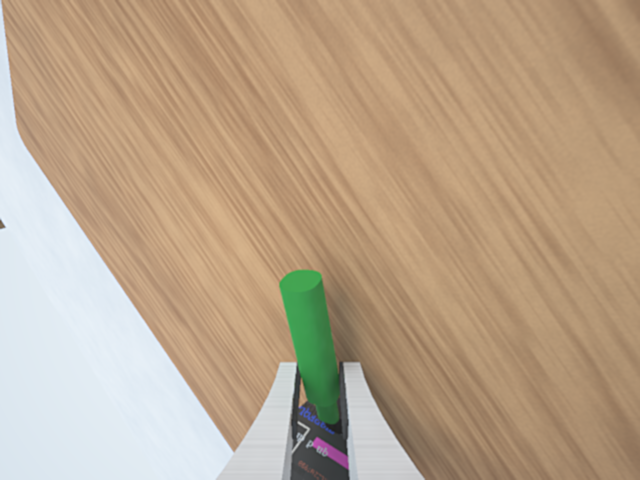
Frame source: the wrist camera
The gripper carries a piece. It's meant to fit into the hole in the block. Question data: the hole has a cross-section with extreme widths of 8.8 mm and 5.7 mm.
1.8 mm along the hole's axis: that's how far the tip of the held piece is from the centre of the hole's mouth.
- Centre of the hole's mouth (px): (336, 424)
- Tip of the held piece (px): (328, 416)
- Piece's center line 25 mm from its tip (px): (318, 369)
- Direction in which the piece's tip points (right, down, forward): [0.15, 0.90, 0.42]
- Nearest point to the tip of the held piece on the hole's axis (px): (336, 421)
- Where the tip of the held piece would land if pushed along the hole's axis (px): (329, 419)

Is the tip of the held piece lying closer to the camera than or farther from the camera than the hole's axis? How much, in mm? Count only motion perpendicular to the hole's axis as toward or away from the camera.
2.4 mm farther

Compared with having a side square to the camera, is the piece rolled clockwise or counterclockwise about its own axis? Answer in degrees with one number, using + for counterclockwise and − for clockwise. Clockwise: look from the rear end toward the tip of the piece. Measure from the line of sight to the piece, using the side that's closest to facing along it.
-32.7

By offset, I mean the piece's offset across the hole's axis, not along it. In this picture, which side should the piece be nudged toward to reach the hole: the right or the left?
It should be nudged toward the right.

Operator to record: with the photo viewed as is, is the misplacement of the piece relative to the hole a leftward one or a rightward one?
Leftward

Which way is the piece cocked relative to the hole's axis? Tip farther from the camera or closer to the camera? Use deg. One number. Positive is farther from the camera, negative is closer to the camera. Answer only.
0.7

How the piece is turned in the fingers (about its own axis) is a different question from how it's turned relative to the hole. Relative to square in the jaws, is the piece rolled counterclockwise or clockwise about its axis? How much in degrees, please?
23.4° clockwise

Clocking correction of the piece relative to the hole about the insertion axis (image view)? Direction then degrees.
CW 12.1 deg

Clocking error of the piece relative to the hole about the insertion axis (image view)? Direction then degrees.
CCW 12.1 deg

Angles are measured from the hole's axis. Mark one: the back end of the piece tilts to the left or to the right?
left

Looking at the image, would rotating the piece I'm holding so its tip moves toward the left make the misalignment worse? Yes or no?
No
